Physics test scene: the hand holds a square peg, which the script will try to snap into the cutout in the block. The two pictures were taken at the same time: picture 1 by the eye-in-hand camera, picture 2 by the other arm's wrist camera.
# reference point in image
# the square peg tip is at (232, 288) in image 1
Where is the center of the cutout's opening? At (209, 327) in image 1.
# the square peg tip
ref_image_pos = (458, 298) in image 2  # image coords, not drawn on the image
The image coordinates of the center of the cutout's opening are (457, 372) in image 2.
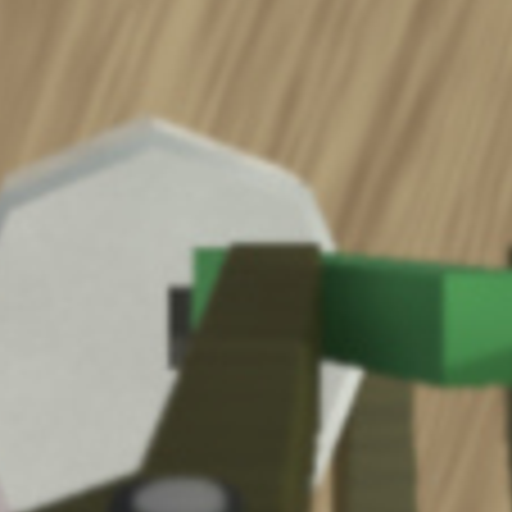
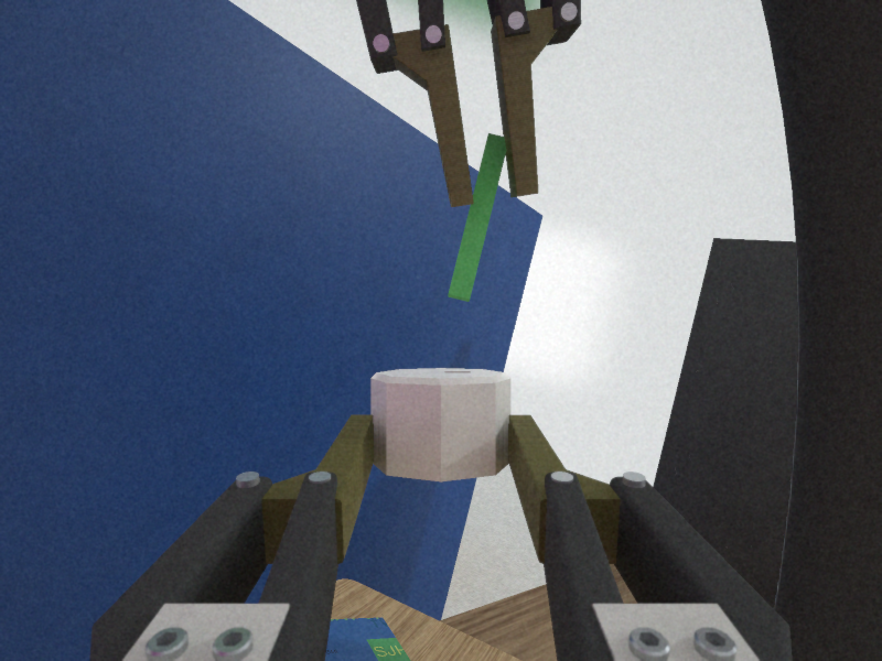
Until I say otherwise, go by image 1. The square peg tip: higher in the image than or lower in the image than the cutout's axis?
Higher
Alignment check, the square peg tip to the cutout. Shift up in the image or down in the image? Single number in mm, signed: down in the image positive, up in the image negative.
6.6
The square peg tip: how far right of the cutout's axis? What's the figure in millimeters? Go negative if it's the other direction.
0.5
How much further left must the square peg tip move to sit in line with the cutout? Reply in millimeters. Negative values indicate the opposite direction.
0.5
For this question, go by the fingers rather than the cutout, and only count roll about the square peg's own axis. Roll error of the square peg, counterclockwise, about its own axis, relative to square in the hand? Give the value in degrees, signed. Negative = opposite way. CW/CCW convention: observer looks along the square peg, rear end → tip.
1
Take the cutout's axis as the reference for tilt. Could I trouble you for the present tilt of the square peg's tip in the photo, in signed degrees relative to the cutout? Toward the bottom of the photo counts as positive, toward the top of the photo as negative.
+4°
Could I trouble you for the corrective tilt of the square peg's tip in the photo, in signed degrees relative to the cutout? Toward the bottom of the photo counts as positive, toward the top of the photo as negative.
-4°
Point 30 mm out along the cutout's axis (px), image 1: (231, 379)
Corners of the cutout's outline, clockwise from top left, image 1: (167, 286), (250, 283), (251, 367), (167, 370)
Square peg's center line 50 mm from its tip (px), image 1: (468, 326)
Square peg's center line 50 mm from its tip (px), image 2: (495, 151)
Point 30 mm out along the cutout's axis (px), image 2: (457, 275)
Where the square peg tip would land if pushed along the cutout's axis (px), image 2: (458, 370)
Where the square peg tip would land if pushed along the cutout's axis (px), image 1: (215, 257)
